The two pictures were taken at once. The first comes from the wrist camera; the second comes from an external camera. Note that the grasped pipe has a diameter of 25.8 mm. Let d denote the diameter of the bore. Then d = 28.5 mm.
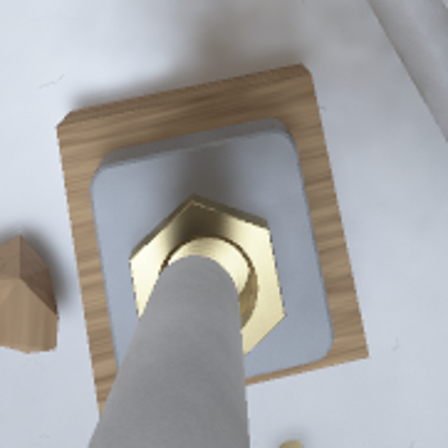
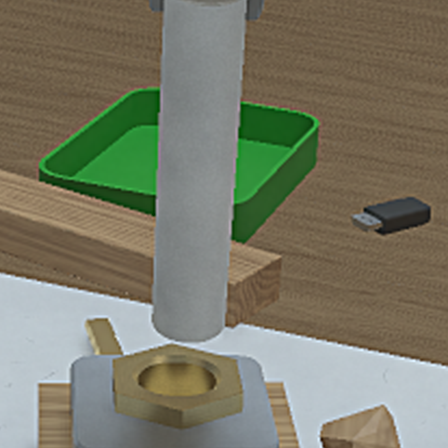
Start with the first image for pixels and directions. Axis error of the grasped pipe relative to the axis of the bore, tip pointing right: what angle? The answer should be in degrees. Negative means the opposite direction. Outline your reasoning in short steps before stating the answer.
Tip at (194, 306)
50 mm back along its center line: (184, 368)
If it were straight, that would be at (191, 423)
The difference has a component of 7.1 px left
At about 4.68 px/mm, that's 7.1 / 4.68 = 1.5 mm
Its tail end leans asin(1.5 / 50) = 2° that way, so its tip points right
Answer: +2
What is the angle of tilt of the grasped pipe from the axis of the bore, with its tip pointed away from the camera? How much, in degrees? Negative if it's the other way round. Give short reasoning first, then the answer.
If it were straight, the grasped pipe would be seen about 24° from end-on
It's seen about 13° from end-on
Its tail end leans 24 - 13 = 11° toward the camera, so its tip points away from the camera
Answer: +11
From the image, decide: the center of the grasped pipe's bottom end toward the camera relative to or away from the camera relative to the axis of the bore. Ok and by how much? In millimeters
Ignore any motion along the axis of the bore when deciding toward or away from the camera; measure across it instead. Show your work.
The first image: tip at (194, 306), bore at (207, 288)
The second image: tip at (188, 320), bore at (177, 375)
Let g be the gap along the axis, d the offset away from the first image's camera, and s the offset to the right in the first image
s ≈ -3.8 mm
In the first image it looks 4.3 mm out along the axis: 0.4 g + 0.92 d + 0.02 s = 4.3
In the second image it looks 19.3 mm out along the axis: 0.89 g + 0.46 d + 0.05 s = 19.3
Solving: g = 25.1 mm, d = -6.1 mm
Answer: toward, 6.1 mm
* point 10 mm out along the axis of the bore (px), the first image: (207, 304)
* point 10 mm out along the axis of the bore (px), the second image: (178, 350)
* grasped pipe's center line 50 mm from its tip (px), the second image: (194, 202)
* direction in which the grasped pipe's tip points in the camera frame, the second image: [-0.09, 0.76, 0.65]
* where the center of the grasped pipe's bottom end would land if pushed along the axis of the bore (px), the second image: (185, 383)
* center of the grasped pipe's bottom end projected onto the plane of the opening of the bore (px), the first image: (195, 267)
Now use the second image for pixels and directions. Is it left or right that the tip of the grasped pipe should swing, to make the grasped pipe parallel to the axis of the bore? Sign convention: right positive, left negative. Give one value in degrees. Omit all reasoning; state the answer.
+1
